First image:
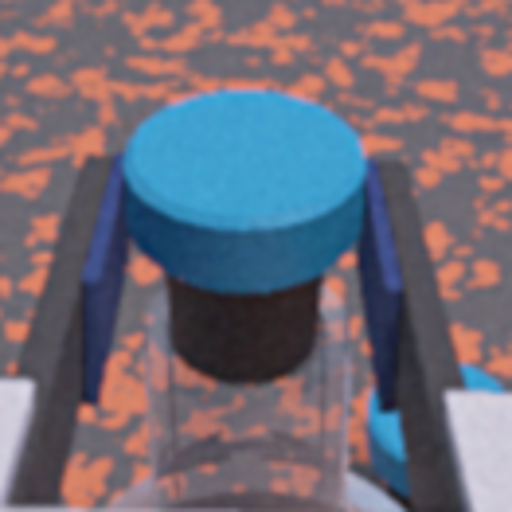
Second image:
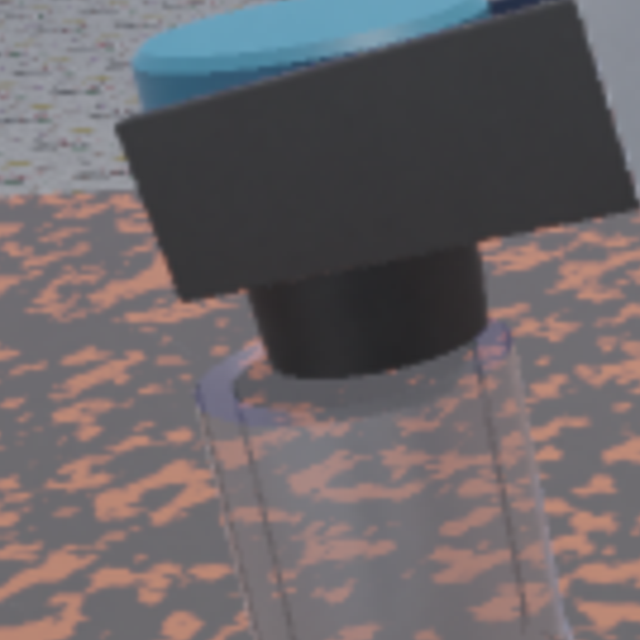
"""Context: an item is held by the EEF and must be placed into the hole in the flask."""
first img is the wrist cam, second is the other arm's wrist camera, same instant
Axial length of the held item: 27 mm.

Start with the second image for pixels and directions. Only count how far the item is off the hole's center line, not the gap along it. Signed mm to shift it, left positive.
2.3 mm

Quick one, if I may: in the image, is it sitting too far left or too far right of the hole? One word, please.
right

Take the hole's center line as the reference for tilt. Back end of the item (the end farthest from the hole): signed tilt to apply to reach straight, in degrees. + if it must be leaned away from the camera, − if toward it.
-2°

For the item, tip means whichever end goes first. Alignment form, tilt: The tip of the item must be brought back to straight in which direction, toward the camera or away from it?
The tip must be brought back 2° away from the camera.

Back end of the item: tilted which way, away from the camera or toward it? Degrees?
Away from the camera, 2°

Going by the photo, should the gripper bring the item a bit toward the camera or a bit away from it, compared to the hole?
A bit away from the camera, 2.3 mm.

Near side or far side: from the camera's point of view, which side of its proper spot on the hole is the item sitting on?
Near side

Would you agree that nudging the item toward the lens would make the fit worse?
Yes
